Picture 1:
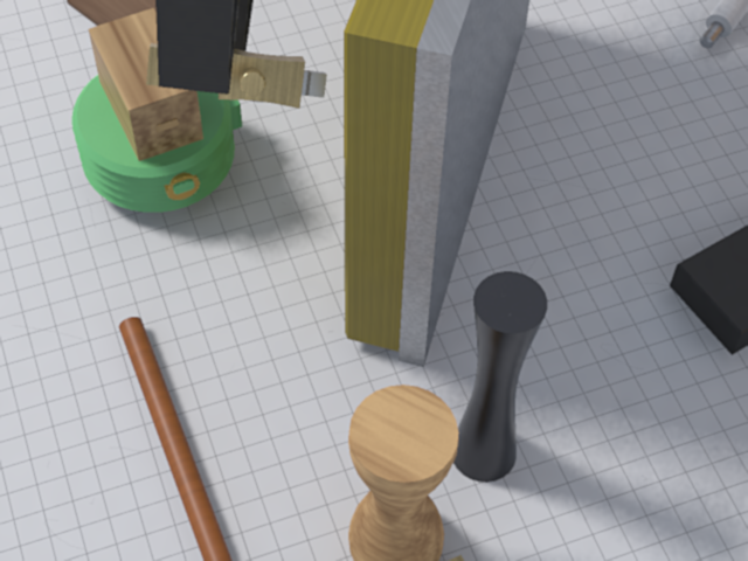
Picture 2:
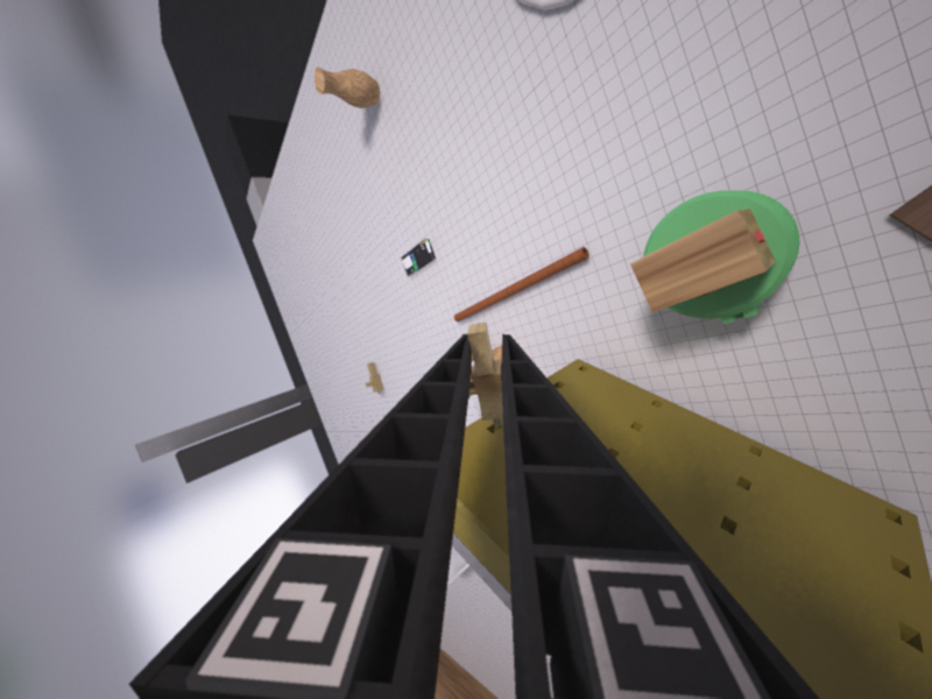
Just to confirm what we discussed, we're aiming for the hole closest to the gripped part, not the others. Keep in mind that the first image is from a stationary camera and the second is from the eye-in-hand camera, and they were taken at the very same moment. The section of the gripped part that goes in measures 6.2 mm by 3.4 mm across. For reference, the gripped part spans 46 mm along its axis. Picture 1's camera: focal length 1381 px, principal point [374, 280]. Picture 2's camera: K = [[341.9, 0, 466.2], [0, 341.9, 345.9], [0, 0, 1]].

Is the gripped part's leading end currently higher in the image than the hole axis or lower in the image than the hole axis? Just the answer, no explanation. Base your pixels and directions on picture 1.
higher
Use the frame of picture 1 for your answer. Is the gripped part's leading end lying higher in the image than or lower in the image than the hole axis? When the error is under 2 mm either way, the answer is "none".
higher
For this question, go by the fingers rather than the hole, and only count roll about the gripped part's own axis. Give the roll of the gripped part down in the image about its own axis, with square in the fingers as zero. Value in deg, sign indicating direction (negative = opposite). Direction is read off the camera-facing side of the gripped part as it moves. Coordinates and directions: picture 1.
0
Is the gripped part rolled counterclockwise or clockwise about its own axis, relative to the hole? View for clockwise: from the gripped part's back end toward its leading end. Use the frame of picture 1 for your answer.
counterclockwise
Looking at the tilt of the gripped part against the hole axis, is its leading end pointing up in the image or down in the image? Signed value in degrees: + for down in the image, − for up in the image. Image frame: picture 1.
-6
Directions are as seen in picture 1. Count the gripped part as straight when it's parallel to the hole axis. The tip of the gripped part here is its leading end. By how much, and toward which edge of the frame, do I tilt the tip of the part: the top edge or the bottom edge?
6° toward the bottom edge
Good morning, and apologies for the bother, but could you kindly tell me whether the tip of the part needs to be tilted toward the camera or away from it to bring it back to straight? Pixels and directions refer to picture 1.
Toward
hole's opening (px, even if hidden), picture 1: [353, 115]
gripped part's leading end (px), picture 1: [325, 85]
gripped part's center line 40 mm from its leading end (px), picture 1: [170, 66]
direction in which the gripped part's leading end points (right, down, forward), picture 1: [0.99, 0.10, 0.14]
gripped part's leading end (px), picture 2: [498, 421]
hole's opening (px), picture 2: [494, 427]
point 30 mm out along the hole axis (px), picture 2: [502, 374]
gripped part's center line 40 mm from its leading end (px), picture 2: [480, 340]
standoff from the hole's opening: 8.9 mm
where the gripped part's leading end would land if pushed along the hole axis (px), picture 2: [495, 436]
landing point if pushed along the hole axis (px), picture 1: [358, 92]
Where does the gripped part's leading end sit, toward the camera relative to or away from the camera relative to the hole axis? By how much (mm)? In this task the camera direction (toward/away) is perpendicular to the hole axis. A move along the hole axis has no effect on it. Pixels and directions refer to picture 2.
toward, 5.8 mm
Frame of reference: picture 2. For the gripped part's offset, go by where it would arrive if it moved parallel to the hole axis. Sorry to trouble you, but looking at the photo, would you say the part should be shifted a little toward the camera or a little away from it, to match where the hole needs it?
away
